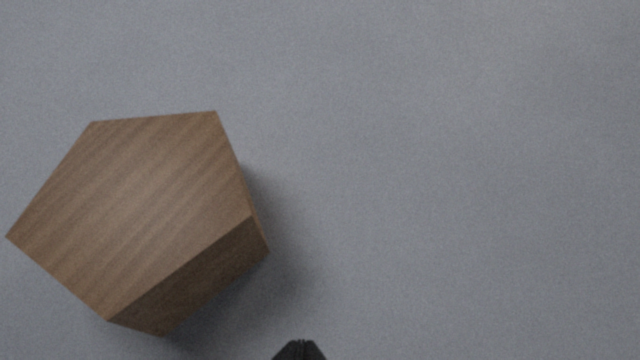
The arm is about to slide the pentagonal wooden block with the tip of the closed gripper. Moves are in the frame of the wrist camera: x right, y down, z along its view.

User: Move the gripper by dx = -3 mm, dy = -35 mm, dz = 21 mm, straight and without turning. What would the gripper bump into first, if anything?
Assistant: Nothing
